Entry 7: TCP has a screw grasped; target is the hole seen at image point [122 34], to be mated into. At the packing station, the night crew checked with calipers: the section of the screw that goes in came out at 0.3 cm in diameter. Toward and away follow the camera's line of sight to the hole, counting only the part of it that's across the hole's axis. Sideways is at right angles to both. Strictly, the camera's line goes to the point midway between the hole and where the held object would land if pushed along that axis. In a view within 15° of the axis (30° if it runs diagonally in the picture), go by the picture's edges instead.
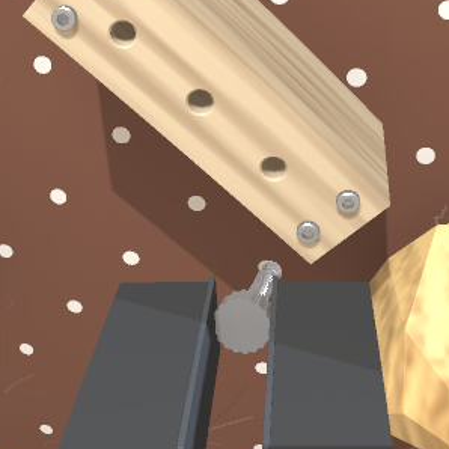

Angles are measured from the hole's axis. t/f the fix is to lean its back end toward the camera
false
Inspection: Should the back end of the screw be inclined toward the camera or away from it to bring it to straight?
The back end should be inclined 13° away from the camera.
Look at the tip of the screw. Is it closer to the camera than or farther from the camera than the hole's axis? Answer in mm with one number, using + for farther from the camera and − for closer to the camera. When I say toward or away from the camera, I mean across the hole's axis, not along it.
15.8
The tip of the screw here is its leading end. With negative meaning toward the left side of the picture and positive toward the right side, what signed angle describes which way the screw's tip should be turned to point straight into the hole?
-11°
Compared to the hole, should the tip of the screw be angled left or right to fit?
Left.
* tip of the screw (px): (271, 270)
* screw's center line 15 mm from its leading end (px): (250, 311)
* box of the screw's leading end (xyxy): [261, 260, 282, 280]
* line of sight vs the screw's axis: 22°
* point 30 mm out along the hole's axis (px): (61, 115)
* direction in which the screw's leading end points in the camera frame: [0.14, -0.42, 0.89]
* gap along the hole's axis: 24.1 mm
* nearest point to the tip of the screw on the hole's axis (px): (75, 95)
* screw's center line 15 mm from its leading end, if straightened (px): (262, 340)
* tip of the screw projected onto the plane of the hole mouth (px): (283, 186)
